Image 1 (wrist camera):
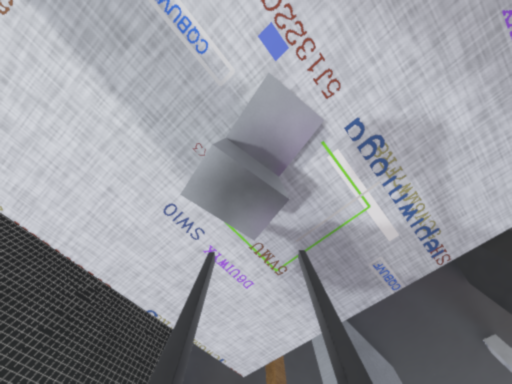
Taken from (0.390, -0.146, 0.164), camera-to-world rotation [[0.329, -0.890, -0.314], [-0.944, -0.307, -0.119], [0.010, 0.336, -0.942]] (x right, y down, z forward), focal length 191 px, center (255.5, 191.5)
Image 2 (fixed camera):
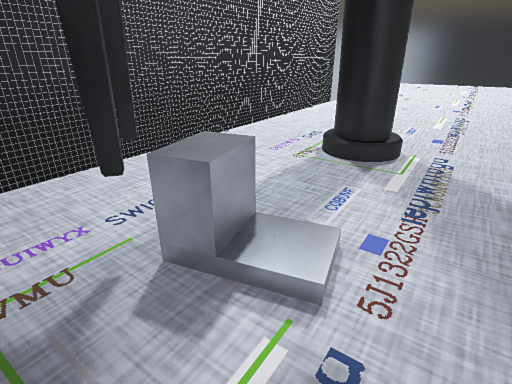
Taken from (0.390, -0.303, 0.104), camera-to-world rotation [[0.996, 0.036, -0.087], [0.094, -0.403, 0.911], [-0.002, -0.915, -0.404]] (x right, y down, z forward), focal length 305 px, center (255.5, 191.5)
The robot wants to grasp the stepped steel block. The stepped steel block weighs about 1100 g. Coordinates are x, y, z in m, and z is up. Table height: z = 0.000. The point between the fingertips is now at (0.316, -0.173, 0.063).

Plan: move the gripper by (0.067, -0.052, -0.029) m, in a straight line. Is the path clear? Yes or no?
No
